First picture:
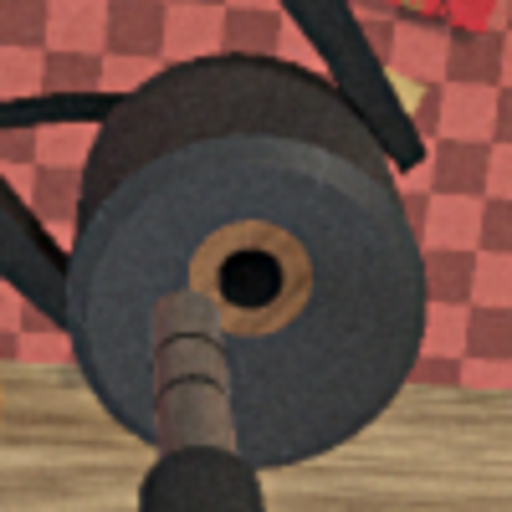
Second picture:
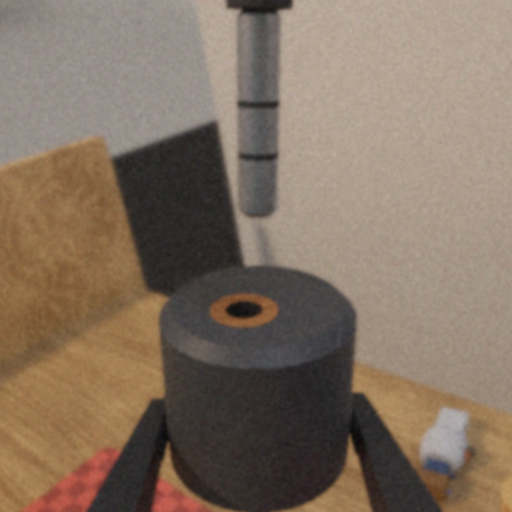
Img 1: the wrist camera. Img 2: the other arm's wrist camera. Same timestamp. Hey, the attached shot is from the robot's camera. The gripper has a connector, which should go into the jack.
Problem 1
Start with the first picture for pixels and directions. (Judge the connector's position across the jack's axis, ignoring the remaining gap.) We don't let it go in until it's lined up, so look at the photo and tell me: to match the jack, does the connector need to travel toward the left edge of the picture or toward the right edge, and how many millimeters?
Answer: Toward the right edge, 6.6 mm

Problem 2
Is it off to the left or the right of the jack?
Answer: left

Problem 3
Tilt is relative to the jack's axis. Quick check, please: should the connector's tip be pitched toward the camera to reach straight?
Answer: No

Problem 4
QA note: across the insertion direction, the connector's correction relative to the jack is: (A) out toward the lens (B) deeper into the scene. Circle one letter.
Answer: B

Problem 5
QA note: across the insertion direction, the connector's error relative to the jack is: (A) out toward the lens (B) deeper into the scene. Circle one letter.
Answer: A
